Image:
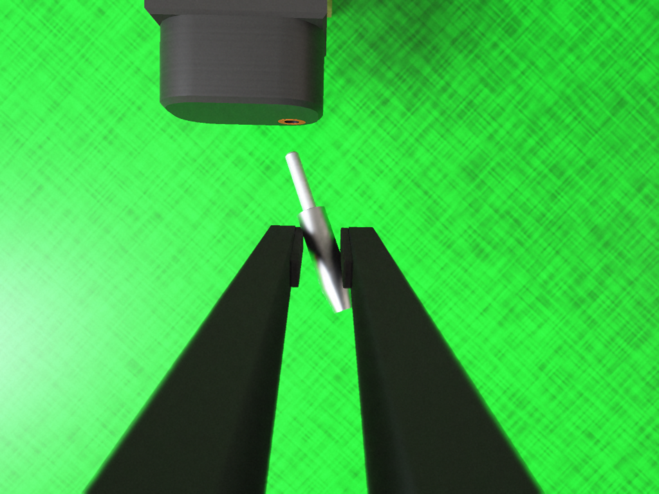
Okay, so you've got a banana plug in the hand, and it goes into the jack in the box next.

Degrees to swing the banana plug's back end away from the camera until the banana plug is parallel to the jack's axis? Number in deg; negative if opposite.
13
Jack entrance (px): (291, 121)
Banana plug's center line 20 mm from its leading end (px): (313, 218)
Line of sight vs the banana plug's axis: 71°
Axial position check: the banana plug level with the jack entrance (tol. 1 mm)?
No
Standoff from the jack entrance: 9.0 mm
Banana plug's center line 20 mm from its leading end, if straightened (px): (290, 223)
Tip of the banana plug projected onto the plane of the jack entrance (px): (291, 121)
